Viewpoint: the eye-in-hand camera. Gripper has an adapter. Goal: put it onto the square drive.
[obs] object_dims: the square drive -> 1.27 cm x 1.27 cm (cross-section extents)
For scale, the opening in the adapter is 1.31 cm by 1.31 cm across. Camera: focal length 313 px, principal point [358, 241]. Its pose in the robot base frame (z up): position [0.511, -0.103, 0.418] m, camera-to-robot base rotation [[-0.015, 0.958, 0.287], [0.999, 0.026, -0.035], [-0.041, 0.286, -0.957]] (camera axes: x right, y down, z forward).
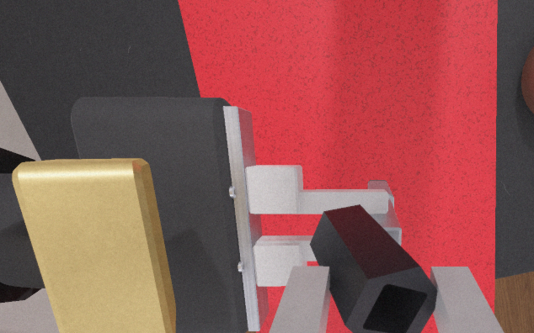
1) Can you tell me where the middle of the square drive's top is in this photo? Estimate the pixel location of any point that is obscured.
[384, 244]
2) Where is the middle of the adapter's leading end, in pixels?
[344, 236]
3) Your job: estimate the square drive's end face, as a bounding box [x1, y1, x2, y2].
[370, 230, 399, 258]
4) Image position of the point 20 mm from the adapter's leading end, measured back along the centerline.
[363, 263]
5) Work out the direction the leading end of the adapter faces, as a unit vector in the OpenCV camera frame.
[-0.32, -0.43, 0.84]
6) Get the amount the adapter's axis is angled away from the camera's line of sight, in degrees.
30
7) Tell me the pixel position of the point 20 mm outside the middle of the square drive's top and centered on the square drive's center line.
[386, 262]
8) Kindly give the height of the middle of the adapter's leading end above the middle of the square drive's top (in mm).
6.0
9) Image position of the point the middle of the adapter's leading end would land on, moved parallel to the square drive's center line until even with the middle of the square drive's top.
[346, 232]
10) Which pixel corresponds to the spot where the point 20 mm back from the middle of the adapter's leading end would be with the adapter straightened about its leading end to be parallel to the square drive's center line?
[338, 254]
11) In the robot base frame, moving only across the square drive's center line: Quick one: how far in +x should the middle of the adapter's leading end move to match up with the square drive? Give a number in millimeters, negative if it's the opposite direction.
4.5
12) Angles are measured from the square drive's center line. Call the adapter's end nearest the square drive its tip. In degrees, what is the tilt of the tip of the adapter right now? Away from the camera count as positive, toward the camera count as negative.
-9°
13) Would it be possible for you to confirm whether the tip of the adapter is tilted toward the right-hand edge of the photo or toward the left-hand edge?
It is tilted toward the left-hand edge.
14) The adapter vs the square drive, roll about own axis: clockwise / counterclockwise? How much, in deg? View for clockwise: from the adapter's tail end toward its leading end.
24° clockwise
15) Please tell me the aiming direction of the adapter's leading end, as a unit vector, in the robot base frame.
[-0.17, -0.36, -0.92]
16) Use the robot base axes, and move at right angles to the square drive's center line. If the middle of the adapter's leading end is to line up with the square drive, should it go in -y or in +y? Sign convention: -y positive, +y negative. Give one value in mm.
-14.6
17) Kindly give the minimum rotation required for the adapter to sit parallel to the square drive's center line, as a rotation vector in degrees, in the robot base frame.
[21, -10, 0]
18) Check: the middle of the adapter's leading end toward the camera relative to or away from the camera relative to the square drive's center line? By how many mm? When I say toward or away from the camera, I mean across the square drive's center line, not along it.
3.7 mm toward
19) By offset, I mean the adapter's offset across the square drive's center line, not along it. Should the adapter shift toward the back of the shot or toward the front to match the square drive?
Toward the back
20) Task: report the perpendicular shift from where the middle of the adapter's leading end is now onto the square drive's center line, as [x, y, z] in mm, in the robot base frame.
[4.5, 14.6, 0.0]
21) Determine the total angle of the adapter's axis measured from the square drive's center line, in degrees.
24
